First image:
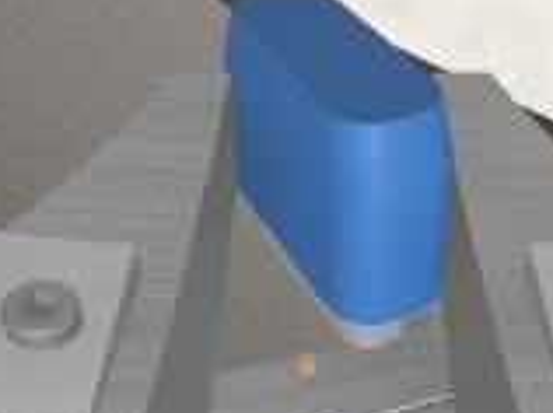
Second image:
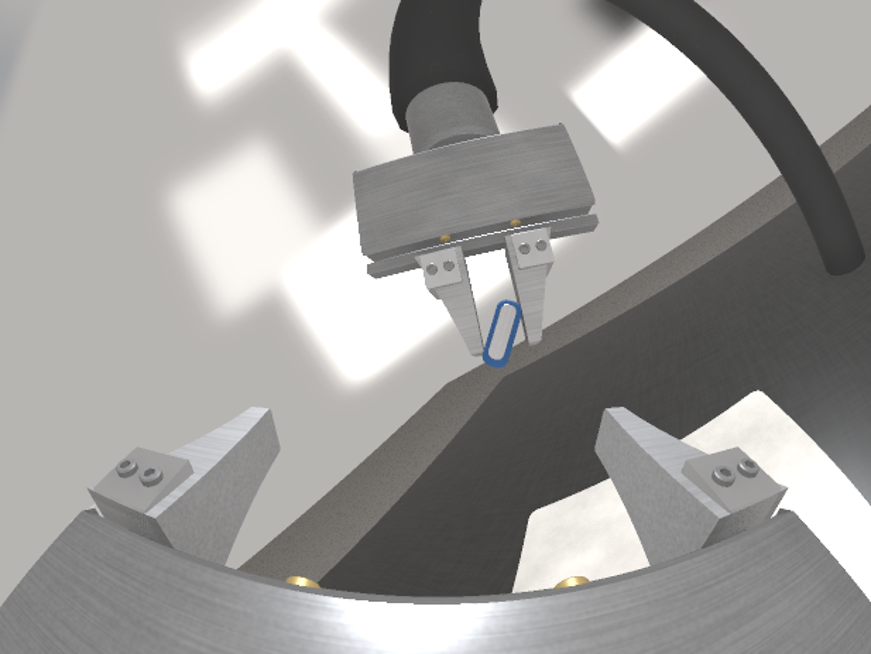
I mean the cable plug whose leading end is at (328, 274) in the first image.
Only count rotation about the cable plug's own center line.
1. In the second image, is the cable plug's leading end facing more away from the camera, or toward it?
toward

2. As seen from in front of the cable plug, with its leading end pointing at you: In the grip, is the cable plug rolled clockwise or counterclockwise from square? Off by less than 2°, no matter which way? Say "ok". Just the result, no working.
clockwise
